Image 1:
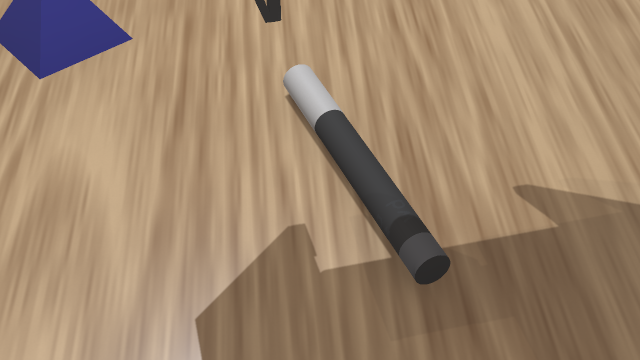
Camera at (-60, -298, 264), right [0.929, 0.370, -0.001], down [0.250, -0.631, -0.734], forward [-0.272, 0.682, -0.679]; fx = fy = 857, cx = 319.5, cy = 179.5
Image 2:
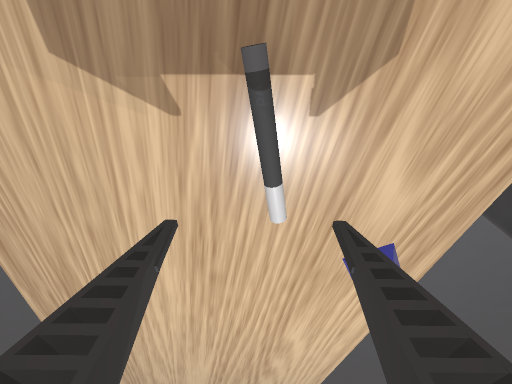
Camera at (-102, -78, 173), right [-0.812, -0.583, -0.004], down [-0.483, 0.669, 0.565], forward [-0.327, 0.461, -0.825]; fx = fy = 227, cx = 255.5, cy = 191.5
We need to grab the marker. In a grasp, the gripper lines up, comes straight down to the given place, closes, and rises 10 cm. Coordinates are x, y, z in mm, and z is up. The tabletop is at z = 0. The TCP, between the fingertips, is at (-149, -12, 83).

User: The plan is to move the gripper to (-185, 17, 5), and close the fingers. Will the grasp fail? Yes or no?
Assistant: No

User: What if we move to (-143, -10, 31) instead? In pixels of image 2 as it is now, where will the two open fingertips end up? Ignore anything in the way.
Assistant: (190, 170) and (305, 170)

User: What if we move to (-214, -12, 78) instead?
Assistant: (274, 261) and (401, 262)

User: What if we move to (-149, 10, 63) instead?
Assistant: (172, 221) and (299, 222)
